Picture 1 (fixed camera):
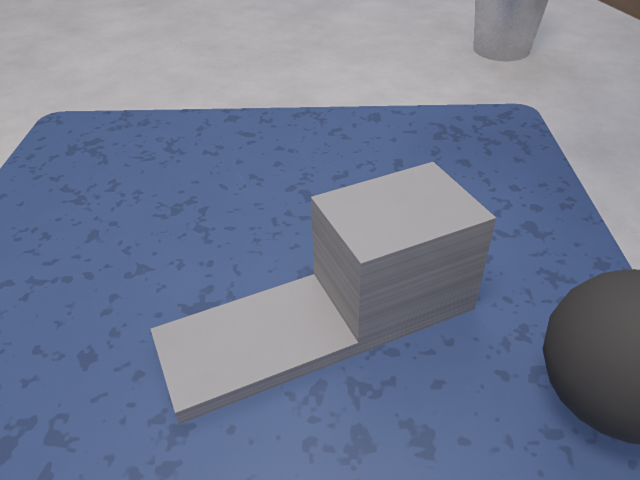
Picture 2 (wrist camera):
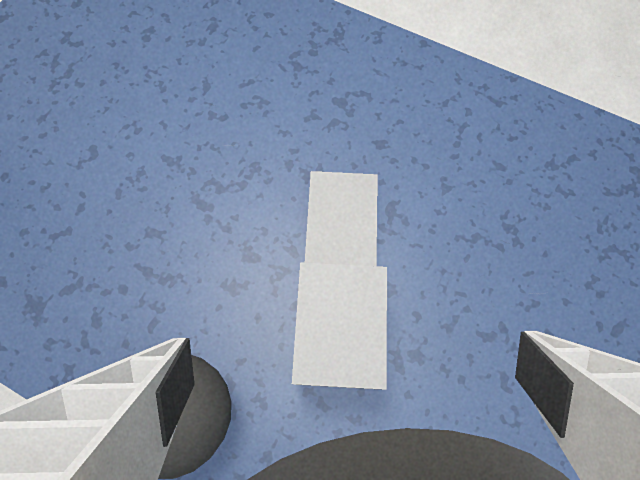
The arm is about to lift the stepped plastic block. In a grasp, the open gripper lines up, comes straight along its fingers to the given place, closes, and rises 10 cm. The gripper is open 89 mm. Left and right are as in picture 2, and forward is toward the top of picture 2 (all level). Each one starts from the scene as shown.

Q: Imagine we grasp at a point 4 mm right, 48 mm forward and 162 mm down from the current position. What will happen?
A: It's held firmly, and lifts cleanly.

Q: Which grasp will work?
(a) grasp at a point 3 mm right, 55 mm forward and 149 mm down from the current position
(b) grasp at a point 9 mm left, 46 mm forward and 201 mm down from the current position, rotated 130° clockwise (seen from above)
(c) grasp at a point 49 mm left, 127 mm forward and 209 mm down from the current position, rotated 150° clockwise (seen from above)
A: (a)

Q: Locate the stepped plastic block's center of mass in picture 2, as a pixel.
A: (339, 310)

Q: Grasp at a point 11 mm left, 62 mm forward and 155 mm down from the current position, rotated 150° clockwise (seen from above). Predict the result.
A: It slips out as the fingers close.

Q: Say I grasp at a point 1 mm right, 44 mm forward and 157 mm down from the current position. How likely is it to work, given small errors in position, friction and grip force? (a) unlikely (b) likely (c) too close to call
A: b
